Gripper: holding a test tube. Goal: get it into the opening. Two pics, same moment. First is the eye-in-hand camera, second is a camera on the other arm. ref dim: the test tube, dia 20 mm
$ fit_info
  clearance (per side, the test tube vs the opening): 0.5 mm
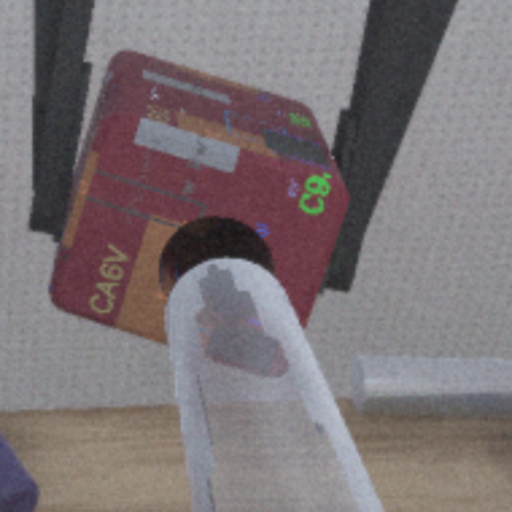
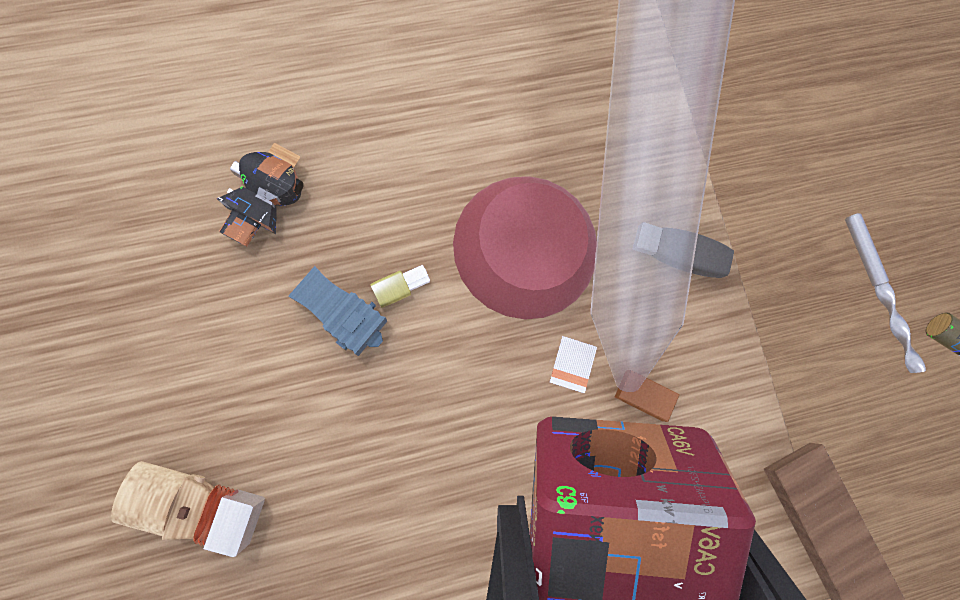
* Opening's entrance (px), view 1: (216, 271)
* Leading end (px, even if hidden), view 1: (219, 290)
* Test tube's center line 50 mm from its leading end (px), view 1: (247, 385)
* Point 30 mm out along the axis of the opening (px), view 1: (223, 330)
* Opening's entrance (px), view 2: (612, 451)
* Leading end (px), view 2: (627, 386)
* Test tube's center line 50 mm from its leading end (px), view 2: (654, 169)
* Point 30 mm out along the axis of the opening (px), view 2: (626, 339)
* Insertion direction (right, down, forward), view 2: [-0.03, 0.95, 0.32]
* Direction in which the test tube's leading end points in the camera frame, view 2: [-0.01, 0.92, 0.39]
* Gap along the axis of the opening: 19 mm
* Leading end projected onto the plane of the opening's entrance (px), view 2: (618, 458)
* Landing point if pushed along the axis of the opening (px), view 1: (215, 254)
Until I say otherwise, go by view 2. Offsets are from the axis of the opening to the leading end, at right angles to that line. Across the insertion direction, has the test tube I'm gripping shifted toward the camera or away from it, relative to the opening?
It has shifted toward the camera.
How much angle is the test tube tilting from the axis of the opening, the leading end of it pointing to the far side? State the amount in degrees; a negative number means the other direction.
5
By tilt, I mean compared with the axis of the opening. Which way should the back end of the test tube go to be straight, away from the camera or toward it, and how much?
Away from the camera, 5 degrees.
